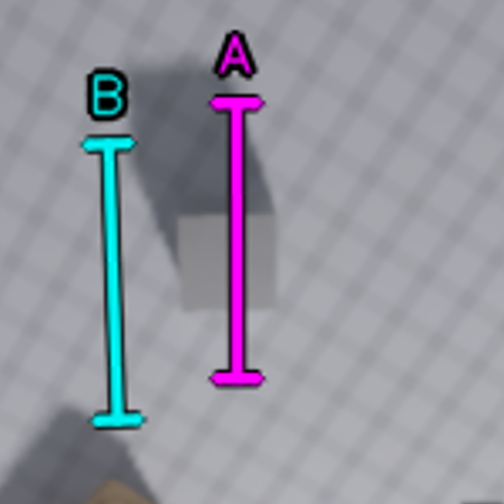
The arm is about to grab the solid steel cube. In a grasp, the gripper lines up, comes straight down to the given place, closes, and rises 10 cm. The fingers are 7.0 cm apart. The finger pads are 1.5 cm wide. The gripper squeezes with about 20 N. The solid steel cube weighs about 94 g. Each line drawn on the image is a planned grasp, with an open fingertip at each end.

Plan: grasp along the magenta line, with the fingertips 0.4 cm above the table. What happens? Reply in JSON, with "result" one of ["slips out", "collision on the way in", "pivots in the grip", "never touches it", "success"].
{"result": "success"}
